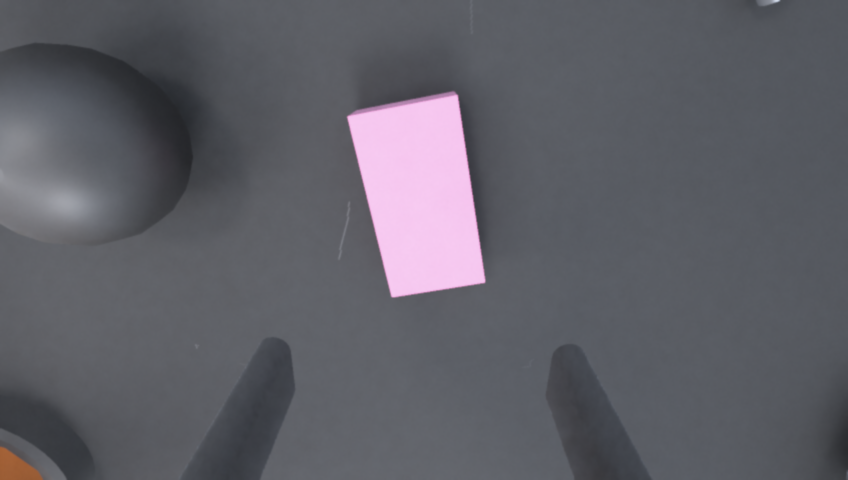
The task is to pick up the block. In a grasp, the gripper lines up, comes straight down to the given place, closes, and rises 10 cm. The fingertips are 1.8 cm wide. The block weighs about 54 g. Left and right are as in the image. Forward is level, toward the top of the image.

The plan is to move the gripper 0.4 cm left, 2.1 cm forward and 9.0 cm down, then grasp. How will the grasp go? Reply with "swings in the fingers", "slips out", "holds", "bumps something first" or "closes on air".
holds
